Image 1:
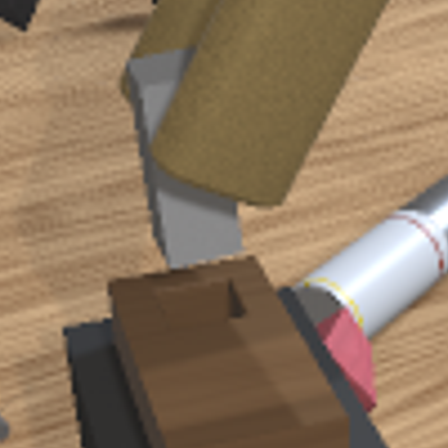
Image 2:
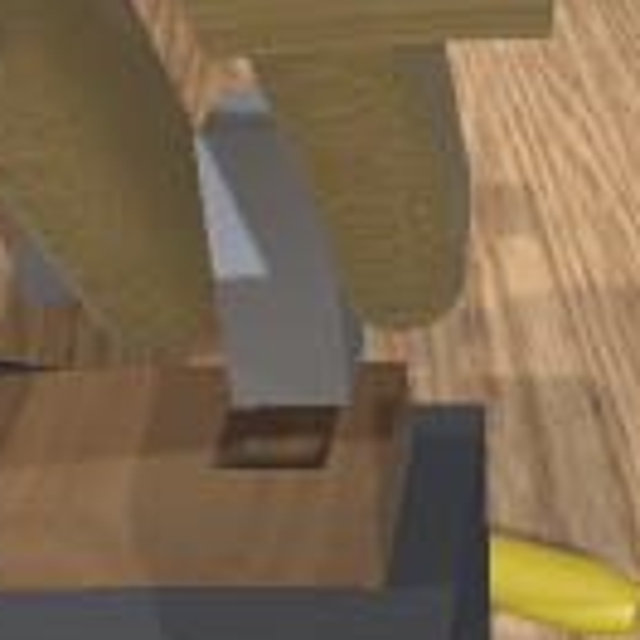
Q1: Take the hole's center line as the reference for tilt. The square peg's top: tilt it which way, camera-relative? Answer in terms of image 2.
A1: Toward the camera.
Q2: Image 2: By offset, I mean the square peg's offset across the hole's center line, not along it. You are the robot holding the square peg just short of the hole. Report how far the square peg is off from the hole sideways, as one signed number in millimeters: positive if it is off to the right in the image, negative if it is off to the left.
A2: +3.3 mm
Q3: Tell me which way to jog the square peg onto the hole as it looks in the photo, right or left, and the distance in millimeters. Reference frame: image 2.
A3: Left, 3.3 millimeters
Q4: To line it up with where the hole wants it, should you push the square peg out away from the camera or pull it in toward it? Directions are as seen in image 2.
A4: Push out
